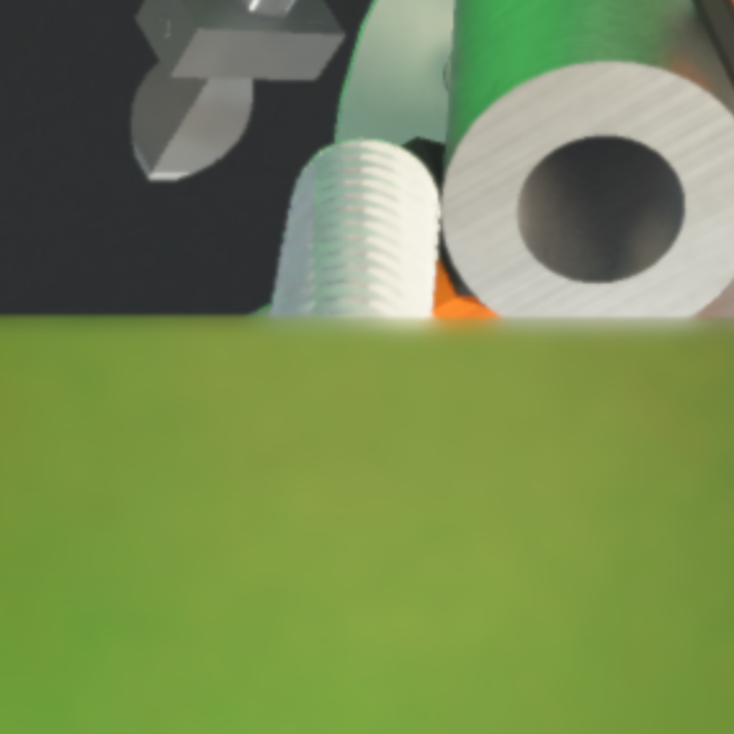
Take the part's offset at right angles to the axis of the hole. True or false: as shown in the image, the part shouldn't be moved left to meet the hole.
True
